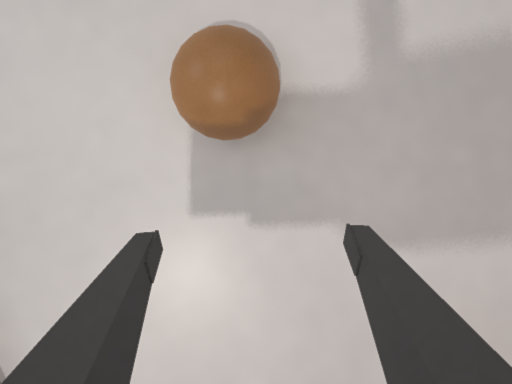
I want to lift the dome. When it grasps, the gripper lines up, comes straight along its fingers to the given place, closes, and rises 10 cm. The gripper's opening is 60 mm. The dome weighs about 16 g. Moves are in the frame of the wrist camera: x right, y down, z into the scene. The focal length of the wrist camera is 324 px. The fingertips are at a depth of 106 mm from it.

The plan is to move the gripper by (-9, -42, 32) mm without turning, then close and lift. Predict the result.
A finger catches its edge, and pushes it aside.

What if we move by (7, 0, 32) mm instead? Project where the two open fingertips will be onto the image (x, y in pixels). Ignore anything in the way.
(198, 228) and (339, 223)
